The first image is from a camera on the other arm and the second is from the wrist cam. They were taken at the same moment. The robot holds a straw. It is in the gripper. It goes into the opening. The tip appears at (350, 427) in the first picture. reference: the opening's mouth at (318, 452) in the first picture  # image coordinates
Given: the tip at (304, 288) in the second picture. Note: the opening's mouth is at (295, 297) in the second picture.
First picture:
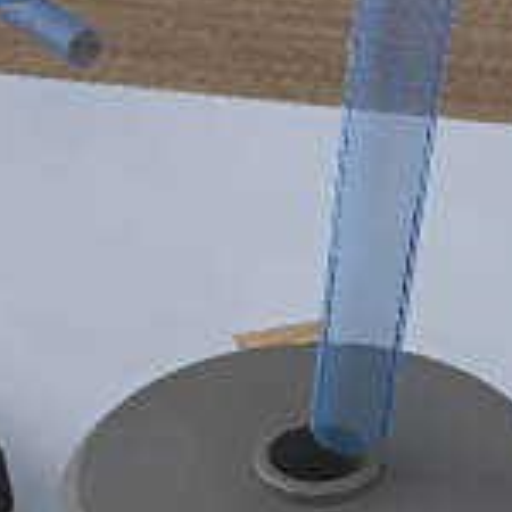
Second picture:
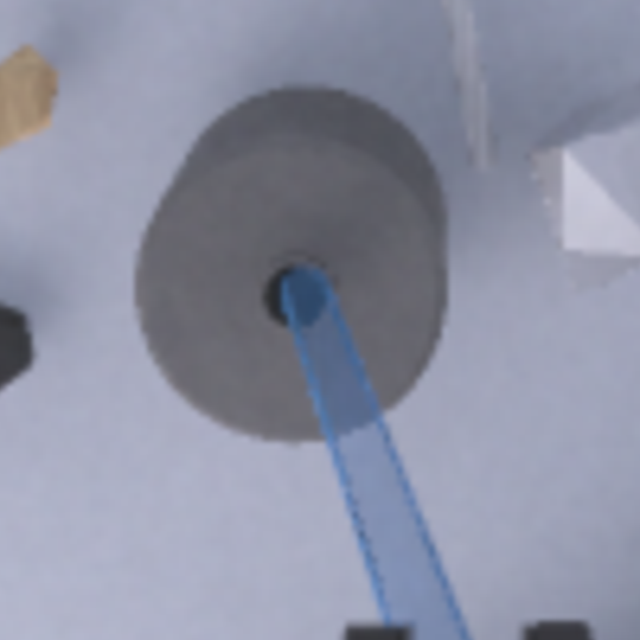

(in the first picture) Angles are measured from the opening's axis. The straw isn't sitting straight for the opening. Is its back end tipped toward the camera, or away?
Toward
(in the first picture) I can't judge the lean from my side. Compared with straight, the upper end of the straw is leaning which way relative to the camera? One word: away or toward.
toward
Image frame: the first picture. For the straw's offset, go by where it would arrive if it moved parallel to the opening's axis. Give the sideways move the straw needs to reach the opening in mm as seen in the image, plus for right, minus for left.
-3 mm
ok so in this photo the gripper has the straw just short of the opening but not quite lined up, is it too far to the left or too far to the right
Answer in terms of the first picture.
too far to the right
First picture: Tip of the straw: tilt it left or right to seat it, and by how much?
Right by 6°
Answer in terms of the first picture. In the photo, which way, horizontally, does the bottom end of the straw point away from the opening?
Left
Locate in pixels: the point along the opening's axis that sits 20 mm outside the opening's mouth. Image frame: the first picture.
(313, 266)
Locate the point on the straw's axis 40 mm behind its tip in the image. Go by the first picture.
(397, 60)
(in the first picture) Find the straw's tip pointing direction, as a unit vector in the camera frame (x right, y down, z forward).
[-0.09, 0.63, 0.77]
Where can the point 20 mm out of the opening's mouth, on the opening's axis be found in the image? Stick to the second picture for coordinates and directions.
(281, 349)
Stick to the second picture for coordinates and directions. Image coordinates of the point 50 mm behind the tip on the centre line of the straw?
(358, 439)
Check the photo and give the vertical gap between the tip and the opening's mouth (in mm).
3 mm
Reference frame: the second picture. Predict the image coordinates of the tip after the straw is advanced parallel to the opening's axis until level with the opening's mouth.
(306, 281)
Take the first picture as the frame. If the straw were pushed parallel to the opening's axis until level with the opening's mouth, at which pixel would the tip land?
(350, 454)
